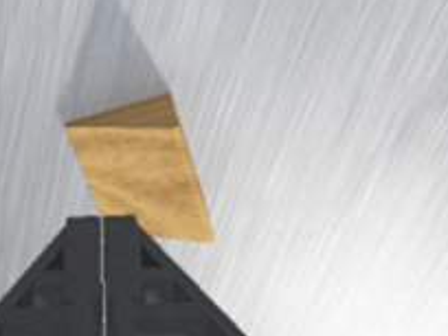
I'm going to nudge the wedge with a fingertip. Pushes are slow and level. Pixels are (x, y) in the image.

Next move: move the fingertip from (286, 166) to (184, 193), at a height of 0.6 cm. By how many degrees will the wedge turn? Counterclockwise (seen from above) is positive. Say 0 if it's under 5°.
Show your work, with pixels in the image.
In the image, it goes mostly left.
The center of mass is at (152, 172).
The push's line passes below the center of mass.
Pushing left, below the center of mass, turns it clockwise.
Answer: -32
